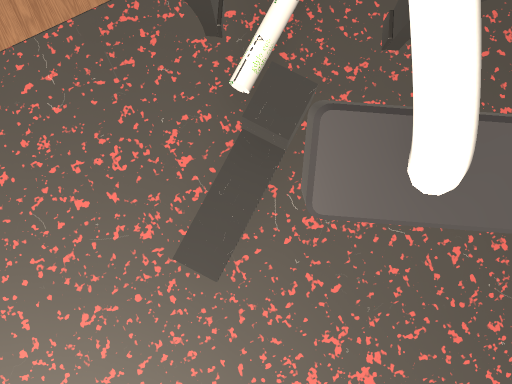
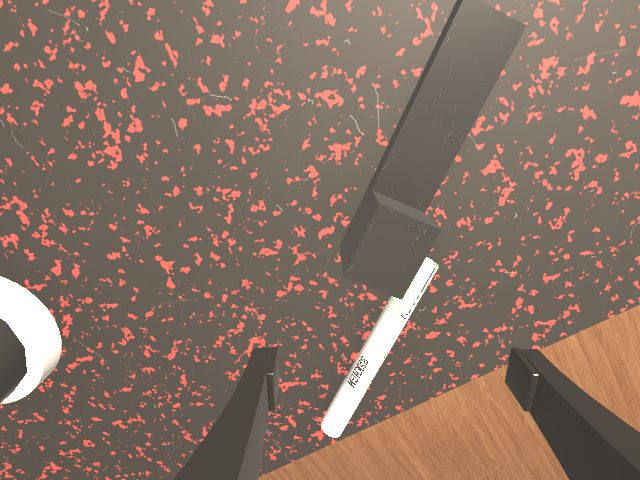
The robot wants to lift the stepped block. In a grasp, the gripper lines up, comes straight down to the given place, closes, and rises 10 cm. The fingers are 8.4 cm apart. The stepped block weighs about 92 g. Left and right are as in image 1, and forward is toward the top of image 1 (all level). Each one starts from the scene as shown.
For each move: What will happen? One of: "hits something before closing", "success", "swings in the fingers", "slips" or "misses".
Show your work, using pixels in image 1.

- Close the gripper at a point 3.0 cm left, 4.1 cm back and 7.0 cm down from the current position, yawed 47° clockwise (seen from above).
Open fingertips: [208, 87] and [287, 187]
Their height above the table: 2.8 cm
Way in: clear.
The fingers overlap it by 1.6 cm from their tips.
They meet a corner or a slope.
That's too steep for friction to hold.
Answer: slips

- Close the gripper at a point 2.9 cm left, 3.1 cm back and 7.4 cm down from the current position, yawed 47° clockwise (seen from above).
Open fingertips: [209, 74] and [287, 172]
Their height above the table: 2.4 cm
Way in: clear.
The fingers overlap it by 2.0 cm from their tips.
They meet a corner or a slope.
That's too steep for friction to hold.
Answer: slips

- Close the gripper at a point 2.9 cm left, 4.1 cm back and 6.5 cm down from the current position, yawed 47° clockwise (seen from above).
Open fingertips: [208, 84] and [289, 185]
Their height above the table: 3.3 cm
Way in: clear.
The fingers overlap it by 1.1 cm from their tips.
They meet a corner or a slope.
That's too steep for friction to hold.
Answer: slips

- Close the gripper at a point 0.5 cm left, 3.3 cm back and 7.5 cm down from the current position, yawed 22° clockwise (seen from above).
Open fingertips: [227, 99] and [341, 155]
Their height above the table: 2.3 cm
Way in: clear.
The fingers overlap it by 2.0 cm from their tips.
Width at the pads: 3.3 cm
Once gripped, the pads press on it about 5° from head-on.
Weight: about 92 g
Center of mass: [257, 151], 2.1 cm horizontally from the middle of where it's gripped
The pads can hold that.
Answer: success

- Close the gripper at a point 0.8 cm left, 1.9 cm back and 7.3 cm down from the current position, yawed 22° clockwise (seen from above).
Open fingertips: [222, 77] and [336, 132]
Their height above the table: 2.5 cm
Way in: clear.
The fingers overlap it by 1.8 cm from their tips.
Width at the pads: 3.2 cm
Once gripped, the pads press on it head-on.
Weight: about 92 g
Center of mass: [257, 151], 3.3 cm horizontally from the middle of where it's gripped
The pads can hold that.
Answer: success
